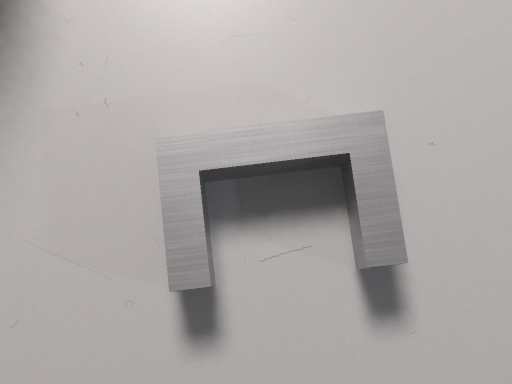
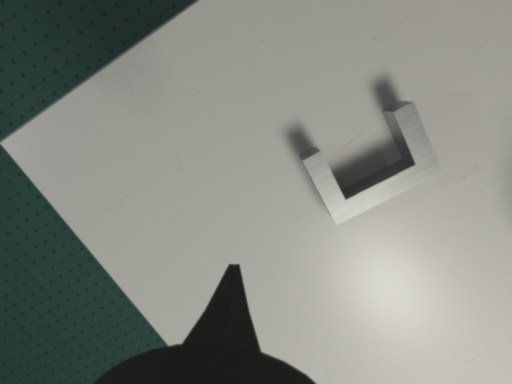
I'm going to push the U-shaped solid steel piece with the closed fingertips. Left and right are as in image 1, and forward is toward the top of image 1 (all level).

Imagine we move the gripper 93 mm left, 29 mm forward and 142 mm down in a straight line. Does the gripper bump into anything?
Yes
